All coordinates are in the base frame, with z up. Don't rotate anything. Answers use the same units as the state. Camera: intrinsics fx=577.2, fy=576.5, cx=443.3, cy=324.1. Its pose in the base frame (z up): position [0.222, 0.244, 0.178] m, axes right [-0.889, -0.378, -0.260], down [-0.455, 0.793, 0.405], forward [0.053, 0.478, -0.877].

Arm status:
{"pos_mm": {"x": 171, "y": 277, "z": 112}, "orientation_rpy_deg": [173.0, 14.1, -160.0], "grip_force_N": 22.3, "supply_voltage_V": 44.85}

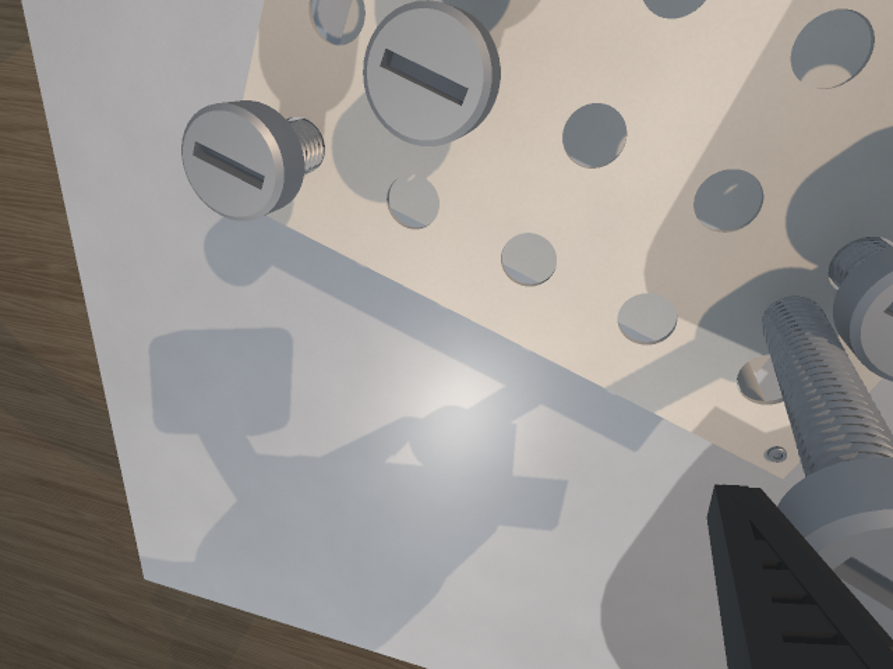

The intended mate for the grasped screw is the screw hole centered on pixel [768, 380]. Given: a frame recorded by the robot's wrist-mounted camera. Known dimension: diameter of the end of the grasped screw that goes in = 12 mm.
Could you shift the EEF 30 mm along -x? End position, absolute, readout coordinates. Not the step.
{"x": 141, "y": 277, "z": 112}

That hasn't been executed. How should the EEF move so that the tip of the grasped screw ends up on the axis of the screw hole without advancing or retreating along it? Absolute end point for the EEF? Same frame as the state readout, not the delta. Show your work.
Now at {"x": 171, "y": 277, "z": 112}
Move by {"x": -6, "y": 15, "z": 0}
x: 171 - 6 = 165
y: 277 + 15 = 292
z: 112 + 0 = 112
Answer: {"x": 165, "y": 292, "z": 112}
